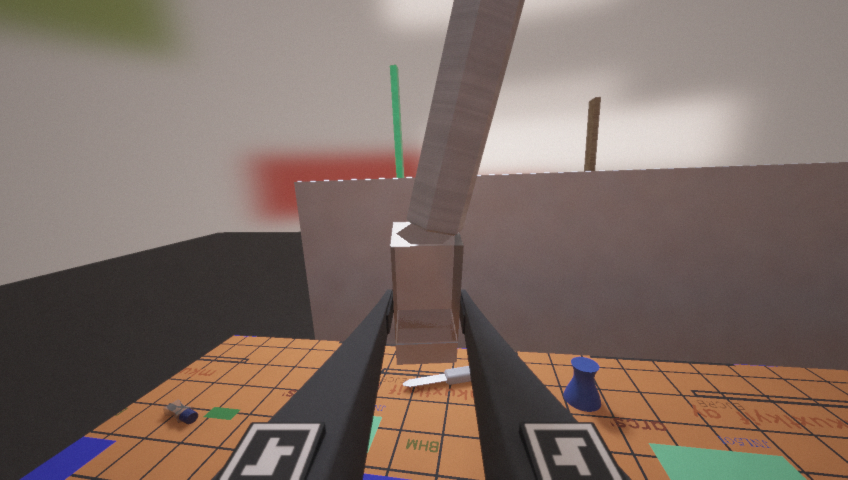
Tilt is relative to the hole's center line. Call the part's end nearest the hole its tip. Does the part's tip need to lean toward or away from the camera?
It needs to lean away from the camera.

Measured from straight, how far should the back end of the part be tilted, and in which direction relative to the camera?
9.0°, toward the camera

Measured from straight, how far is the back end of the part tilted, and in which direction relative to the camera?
9.0°, away from the camera

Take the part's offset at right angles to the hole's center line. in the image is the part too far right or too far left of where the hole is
too far right

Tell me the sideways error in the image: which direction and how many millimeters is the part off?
Right, 4.4 mm

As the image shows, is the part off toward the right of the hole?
Yes

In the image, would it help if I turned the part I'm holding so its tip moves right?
Yes

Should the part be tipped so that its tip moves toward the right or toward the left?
Its tip should move toward the right.
